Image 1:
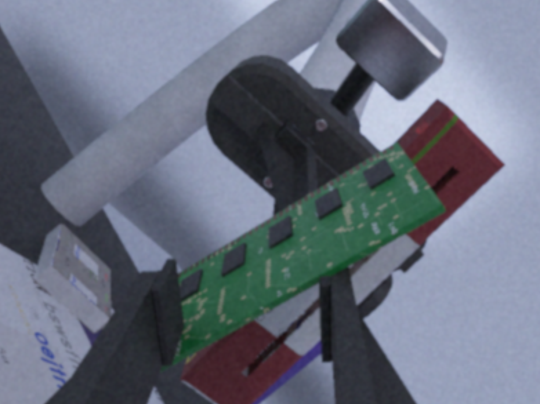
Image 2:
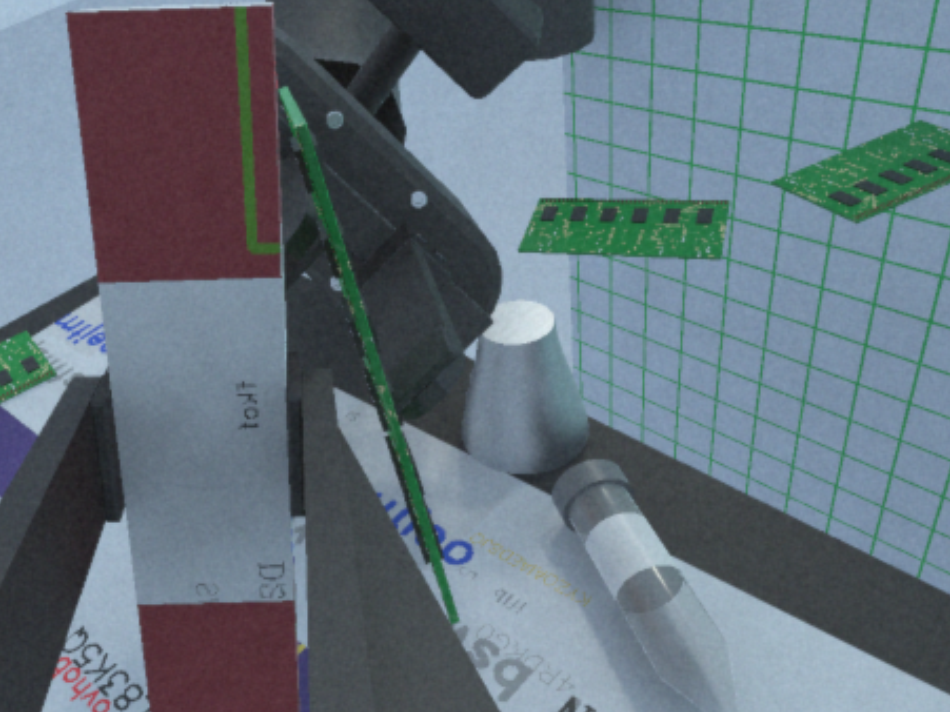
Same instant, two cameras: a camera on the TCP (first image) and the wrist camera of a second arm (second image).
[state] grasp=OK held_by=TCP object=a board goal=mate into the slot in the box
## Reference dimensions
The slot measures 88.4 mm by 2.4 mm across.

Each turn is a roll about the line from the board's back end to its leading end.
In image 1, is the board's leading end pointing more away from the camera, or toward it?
Away

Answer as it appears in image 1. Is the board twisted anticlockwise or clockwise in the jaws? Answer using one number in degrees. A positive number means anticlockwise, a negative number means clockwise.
30
